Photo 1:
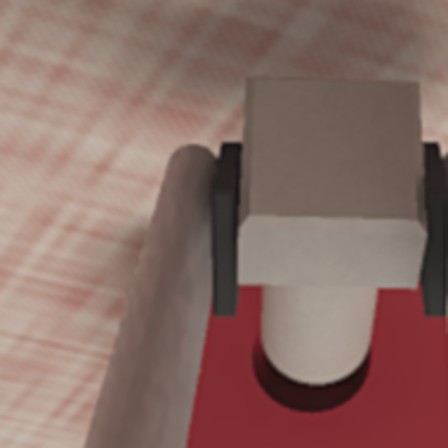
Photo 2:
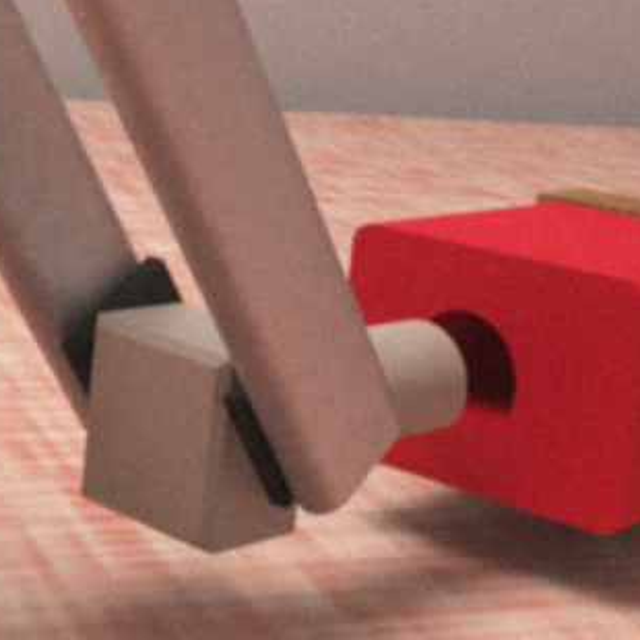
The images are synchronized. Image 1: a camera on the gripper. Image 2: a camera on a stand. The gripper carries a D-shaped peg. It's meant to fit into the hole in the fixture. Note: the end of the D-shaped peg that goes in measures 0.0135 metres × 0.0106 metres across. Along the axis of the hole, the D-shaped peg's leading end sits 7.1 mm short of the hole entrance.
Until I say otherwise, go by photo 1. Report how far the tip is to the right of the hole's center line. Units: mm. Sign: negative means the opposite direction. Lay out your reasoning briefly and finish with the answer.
Tip at x=315, y=333, hole at x=311, y=356
Gap along the axis ≈ 7.1 mm
Pushed straight in, it lands at x=316, y=359
Its miss has a component of 4.6 px to the right
Scale that way ≈ 7.83 px/mm
Offset = 4.6 / 7.83 = 0.6 mm
So: 0.6
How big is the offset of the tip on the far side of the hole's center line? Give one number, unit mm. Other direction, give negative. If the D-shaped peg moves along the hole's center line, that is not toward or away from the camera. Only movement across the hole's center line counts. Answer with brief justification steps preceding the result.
Photo 1: tip at x=315, y=333, hole at x=311, y=356
Photo 2: tip at x=421, y=379, hole at x=461, y=375
Let g be the gap along the axis, d the offset away from photo 1's camera, and s the offset to the right in photo 1
s ≈ 0.6 mm
In photo 1 it looks 2.8 mm out along the axis: 0.44 g + 0.9 d = 2.8
In photo 2 it looks -0.6 mm across the axis (down is positive): 0.92 d - 0.39 s = -0.6
Solving: g = 7.2 mm, d = -0.4 mm
So: -0.4
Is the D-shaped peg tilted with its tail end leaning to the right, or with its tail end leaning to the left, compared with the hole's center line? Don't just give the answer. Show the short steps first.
Tip at x=315, y=333
30 mm back along its center line: x=327, y=205
If it were straight, that would be at x=314, y=203
The difference has a component of 13.8 px to the right
At about 9.15 px/mm, that's 13.8 / 9.15 = 1.5 mm
Its tail end leans asin(1.5 / 30) = 3° that way, so its tip points to the left
So: right
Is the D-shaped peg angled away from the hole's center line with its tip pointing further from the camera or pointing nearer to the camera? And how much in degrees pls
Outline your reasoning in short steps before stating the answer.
Tip at x=315, y=333
30 mm back along its center line: x=327, y=205
If it were straight, that would be at x=314, y=203
The difference has a component of 1.7 px nearer to the camera
At about 7.88 px/mm, that's 1.7 / 7.88 = 0.2 mm
Its tail end leans asin(0.2 / 30) = 0° that way
So: 0°
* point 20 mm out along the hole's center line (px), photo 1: x=310, y=278
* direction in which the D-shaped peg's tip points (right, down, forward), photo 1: [-0.05, 0.65, 0.76]
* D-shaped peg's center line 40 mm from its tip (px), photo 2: x=157, y=430
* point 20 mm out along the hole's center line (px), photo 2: x=353, y=401
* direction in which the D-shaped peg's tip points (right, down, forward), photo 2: [0.63, -0.01, 0.78]
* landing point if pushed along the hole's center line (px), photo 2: x=457, y=370
